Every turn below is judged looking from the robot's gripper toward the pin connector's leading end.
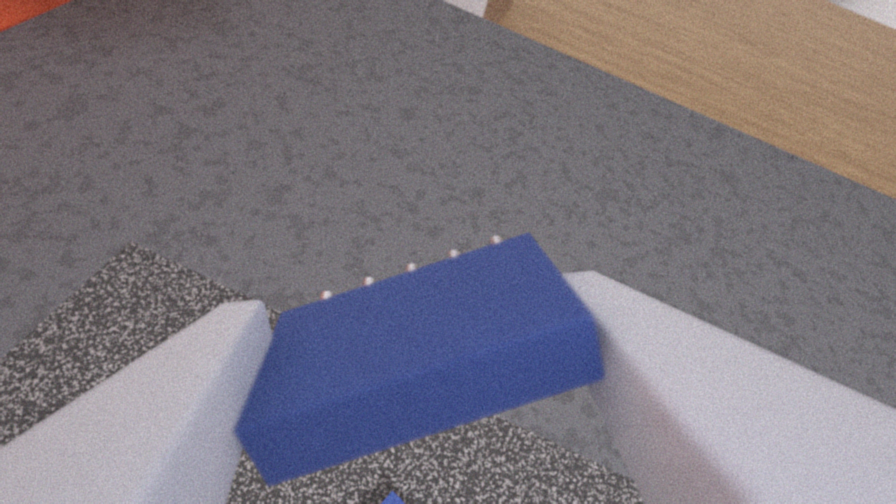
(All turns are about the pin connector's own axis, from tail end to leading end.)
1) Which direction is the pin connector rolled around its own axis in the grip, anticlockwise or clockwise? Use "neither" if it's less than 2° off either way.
Anticlockwise
